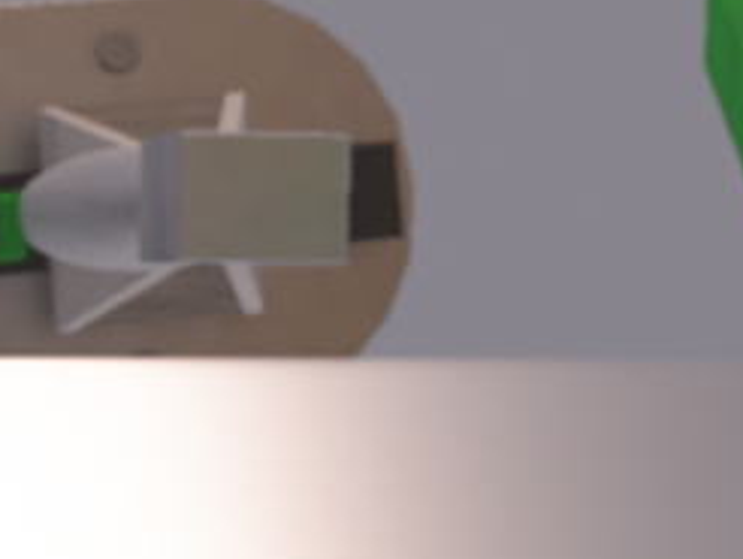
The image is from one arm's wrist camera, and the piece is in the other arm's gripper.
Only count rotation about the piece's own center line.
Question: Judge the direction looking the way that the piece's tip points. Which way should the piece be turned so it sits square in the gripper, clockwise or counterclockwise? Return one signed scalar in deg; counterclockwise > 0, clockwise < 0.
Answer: -6
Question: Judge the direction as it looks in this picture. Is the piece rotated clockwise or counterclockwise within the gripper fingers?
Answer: clockwise
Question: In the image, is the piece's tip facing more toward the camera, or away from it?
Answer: toward
